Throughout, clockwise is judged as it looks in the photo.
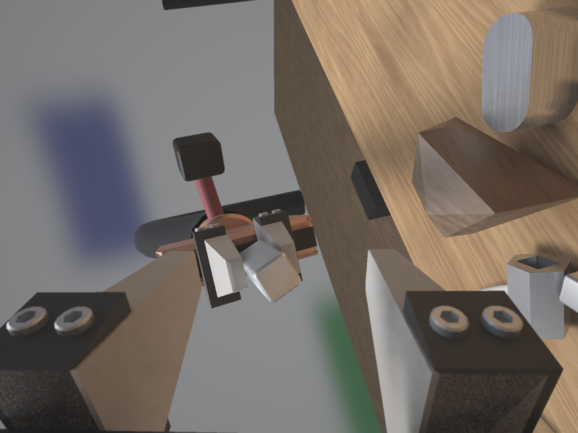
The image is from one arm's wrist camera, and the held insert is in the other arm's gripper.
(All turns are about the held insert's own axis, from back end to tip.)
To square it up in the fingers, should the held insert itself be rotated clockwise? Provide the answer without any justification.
Yes
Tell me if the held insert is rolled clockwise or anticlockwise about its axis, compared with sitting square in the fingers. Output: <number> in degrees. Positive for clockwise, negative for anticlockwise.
-20.1
